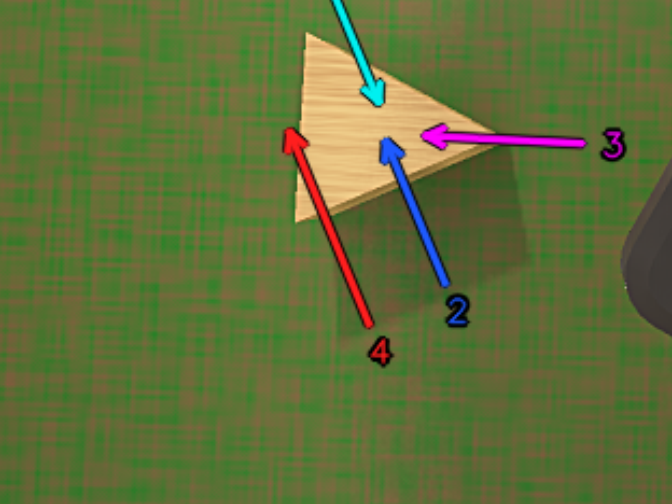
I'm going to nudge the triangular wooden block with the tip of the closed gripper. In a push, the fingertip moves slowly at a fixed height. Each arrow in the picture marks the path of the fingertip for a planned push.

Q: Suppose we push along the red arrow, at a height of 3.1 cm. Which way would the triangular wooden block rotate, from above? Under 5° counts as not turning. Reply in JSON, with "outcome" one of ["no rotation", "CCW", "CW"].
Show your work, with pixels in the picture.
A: The push goes from (369, 324) to (289, 131).
In the picture, it goes mostly up.
The center of mass is at (381, 132). Projected to the push's height, it's at (375, 131).
The push's line passes left of the center of mass.
Pushing up, left of the center of mass, turns it clockwise.
Answer: {"outcome": "CW"}
